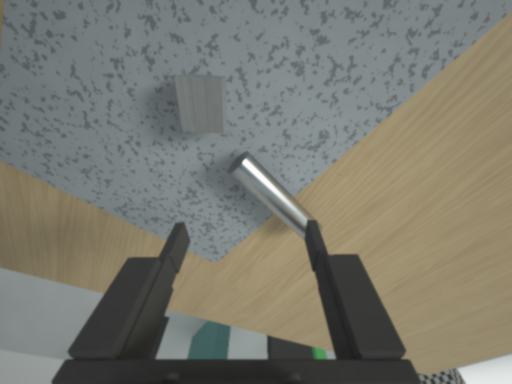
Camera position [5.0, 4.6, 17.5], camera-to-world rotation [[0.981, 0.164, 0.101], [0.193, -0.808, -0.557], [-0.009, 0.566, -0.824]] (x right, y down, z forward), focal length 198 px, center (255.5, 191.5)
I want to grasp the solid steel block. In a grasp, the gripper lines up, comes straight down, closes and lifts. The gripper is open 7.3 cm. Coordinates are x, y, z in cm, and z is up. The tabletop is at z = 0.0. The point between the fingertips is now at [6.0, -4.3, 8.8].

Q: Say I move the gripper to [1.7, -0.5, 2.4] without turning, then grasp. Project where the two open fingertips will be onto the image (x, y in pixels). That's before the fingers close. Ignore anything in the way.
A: [154, 127] and [250, 124]

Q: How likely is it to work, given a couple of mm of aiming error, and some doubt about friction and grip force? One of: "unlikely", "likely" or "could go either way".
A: could go either way

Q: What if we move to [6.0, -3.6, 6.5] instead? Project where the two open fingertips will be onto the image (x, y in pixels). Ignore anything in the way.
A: [197, 201] and [302, 199]

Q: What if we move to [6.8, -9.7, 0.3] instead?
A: [216, 211] and [280, 210]

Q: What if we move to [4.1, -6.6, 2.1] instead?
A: [187, 195] and [263, 193]

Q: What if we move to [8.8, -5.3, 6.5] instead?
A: [233, 224] and [330, 222]
